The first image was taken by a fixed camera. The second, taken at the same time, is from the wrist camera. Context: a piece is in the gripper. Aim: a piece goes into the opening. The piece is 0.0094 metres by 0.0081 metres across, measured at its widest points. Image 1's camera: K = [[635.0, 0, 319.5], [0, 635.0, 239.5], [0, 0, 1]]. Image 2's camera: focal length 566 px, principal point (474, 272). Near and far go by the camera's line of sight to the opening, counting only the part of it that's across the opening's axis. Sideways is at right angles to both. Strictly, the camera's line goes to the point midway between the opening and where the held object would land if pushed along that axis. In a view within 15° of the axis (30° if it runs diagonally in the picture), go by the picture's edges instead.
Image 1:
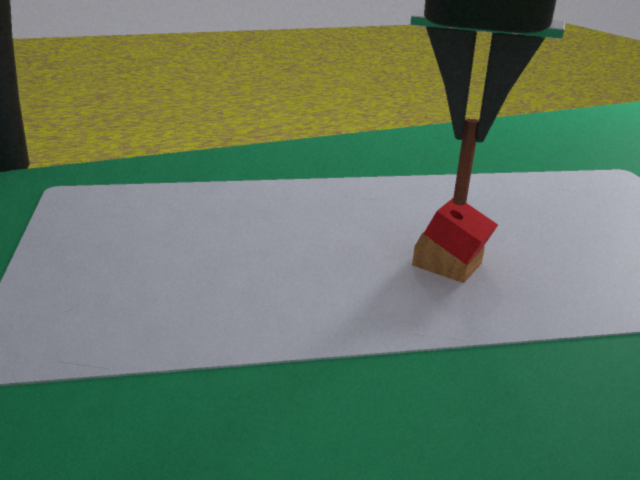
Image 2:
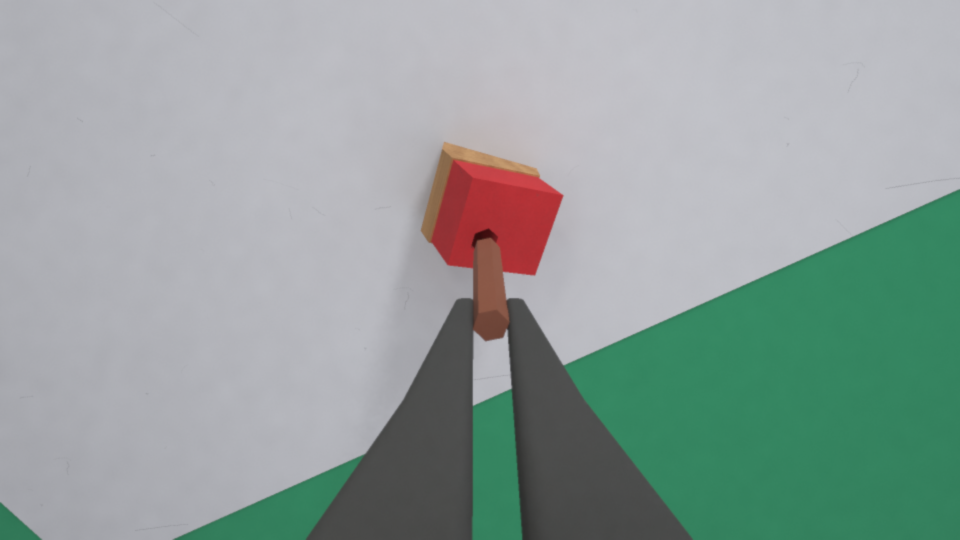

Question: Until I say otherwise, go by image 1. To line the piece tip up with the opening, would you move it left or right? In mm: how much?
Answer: 3 mm right
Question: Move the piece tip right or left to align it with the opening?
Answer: Right
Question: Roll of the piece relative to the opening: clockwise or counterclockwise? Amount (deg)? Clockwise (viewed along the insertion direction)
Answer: 2° clockwise
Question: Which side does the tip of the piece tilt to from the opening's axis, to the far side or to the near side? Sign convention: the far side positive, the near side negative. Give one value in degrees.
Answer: -4
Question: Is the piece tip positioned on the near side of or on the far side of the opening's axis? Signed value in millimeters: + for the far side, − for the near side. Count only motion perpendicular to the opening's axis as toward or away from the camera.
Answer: 1
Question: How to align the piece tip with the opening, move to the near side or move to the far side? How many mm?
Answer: 1 mm to the near side
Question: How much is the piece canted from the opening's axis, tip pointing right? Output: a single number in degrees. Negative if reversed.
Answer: 21
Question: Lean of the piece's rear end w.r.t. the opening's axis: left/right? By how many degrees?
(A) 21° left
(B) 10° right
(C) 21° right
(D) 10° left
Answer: A
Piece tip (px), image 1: (459, 203)
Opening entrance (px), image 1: (456, 214)
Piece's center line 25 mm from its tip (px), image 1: (464, 168)
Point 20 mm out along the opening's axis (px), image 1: (470, 192)
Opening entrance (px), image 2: (484, 242)
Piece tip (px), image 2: (486, 250)
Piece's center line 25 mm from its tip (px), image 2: (488, 277)
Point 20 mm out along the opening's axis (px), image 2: (506, 266)
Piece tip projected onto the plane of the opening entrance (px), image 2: (477, 240)
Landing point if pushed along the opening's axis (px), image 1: (453, 212)
